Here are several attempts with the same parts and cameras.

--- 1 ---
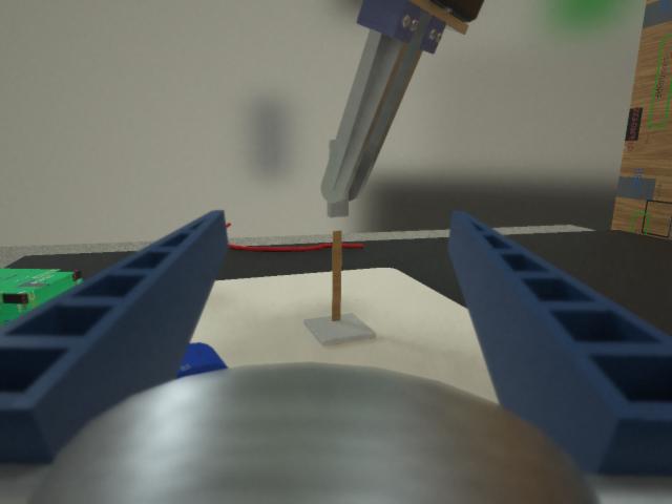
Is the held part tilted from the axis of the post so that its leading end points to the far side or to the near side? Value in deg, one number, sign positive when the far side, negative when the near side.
0
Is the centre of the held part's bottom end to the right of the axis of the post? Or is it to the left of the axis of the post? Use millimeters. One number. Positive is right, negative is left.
0
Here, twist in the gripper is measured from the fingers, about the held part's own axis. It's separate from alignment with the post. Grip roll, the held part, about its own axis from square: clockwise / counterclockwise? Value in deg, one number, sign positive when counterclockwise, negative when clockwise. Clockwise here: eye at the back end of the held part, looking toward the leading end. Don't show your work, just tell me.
-32
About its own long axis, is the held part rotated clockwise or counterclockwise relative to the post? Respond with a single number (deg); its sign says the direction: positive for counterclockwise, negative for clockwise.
0
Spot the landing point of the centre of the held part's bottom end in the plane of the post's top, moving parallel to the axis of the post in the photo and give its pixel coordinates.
(337, 230)

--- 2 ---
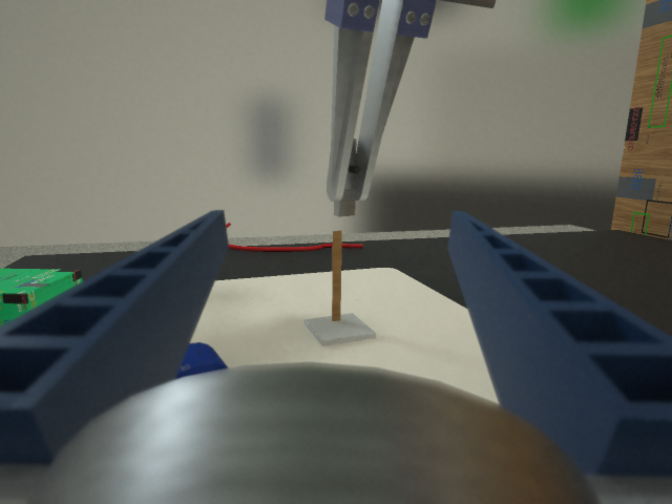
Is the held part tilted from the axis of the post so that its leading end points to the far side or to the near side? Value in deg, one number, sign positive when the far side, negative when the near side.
2
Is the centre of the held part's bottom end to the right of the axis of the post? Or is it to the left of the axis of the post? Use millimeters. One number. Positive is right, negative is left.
4
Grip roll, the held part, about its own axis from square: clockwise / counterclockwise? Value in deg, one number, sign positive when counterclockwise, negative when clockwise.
10
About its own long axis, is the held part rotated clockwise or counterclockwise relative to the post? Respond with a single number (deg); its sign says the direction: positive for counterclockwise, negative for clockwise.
10
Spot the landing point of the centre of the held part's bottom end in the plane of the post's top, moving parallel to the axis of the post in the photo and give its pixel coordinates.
(343, 231)

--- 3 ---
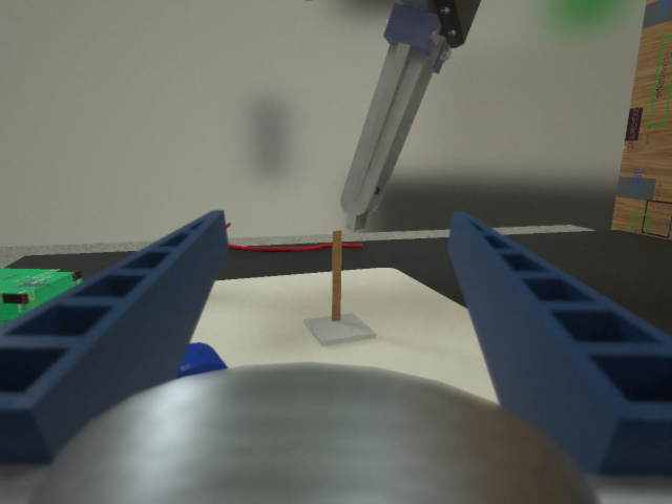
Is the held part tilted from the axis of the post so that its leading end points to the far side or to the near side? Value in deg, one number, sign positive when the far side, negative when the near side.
13
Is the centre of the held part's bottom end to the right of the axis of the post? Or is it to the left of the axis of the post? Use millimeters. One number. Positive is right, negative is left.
12
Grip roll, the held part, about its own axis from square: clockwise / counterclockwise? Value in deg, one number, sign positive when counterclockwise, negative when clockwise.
-21
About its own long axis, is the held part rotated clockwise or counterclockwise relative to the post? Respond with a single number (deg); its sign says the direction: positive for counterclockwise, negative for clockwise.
25
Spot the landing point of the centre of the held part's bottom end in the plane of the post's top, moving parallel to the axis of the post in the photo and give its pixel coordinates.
(355, 230)

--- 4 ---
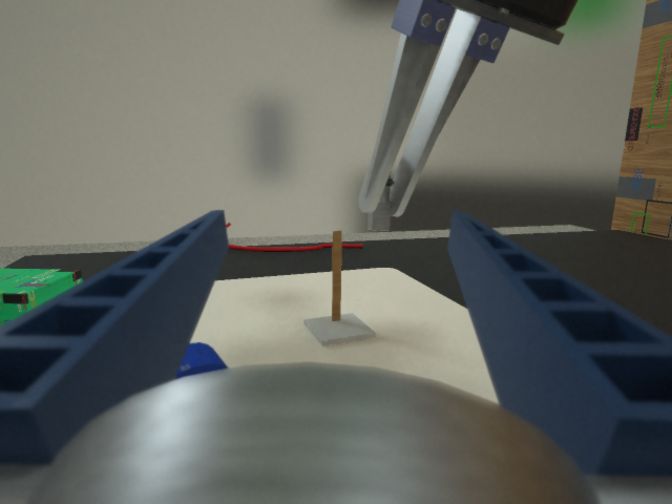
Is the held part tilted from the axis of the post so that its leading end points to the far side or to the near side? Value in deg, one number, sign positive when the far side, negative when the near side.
0
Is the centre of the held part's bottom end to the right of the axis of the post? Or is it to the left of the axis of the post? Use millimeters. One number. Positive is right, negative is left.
26
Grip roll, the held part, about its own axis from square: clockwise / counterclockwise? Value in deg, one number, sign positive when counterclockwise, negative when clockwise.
0
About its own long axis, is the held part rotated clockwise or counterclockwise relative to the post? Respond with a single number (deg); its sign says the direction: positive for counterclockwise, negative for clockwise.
0
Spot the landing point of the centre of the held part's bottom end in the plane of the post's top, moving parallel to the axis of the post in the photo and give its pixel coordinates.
(378, 234)

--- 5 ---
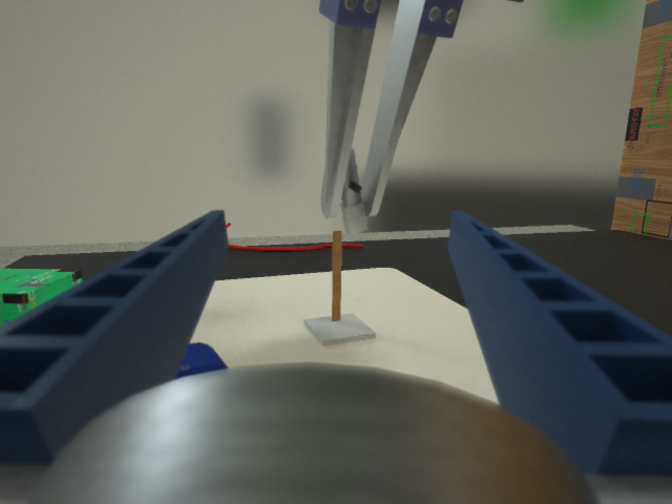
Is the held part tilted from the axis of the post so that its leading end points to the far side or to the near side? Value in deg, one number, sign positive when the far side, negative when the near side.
17
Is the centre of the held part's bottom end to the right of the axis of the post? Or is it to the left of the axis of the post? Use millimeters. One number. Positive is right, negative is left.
12
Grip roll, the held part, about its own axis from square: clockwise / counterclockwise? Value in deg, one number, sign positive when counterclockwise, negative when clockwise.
2
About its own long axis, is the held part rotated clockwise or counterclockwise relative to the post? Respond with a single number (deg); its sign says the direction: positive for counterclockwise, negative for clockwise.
-1
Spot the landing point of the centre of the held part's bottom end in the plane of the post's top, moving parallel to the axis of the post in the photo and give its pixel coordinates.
(356, 239)

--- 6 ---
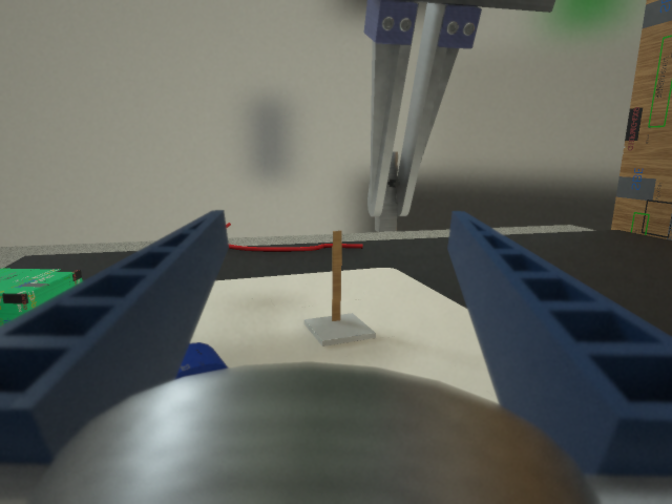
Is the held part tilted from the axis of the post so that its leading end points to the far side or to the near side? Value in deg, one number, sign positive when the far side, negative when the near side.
0
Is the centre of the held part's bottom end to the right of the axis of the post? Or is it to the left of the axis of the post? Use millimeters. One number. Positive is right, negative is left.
30
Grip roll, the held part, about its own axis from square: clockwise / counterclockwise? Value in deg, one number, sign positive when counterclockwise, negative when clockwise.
8
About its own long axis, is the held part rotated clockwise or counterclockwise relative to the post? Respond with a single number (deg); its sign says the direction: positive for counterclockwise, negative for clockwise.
-3
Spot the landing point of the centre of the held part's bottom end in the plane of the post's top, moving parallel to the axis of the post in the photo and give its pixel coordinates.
(385, 235)

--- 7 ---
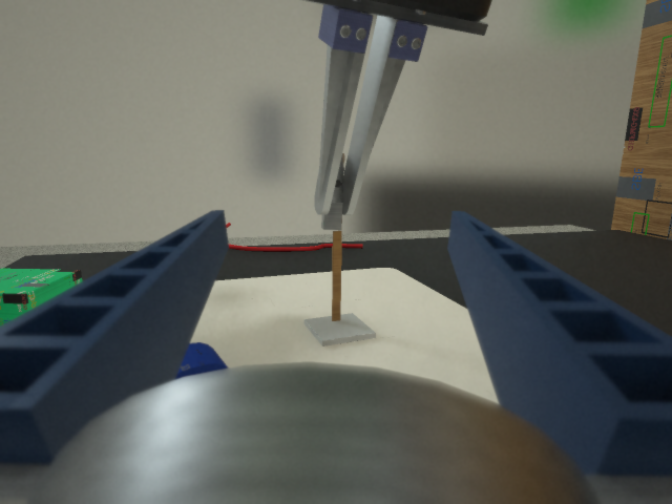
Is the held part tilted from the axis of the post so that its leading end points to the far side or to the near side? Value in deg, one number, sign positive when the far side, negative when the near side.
-1
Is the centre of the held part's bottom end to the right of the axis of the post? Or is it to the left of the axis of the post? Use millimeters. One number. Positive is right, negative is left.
-4
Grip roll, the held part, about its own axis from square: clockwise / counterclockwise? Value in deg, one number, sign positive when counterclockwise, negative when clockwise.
-8
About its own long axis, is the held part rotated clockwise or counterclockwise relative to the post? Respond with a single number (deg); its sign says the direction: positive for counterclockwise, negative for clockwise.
-8
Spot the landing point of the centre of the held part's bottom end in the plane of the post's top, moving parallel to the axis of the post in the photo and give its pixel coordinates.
(331, 231)

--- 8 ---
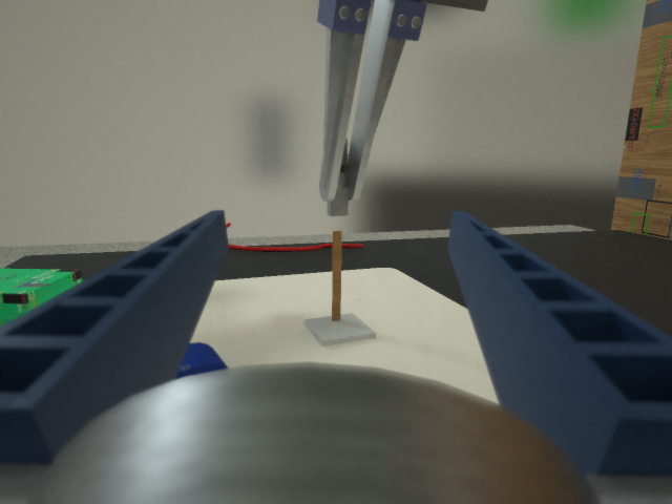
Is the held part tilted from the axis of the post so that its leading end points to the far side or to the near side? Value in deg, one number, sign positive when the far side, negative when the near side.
0
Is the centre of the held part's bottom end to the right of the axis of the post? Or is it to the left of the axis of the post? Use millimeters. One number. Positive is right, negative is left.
0
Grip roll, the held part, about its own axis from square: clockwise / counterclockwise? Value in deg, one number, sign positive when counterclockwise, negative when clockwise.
0
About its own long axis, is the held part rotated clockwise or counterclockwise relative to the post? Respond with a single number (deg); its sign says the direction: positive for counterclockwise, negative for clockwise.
0
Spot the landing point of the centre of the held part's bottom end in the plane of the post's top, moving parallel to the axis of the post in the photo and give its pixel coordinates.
(337, 230)
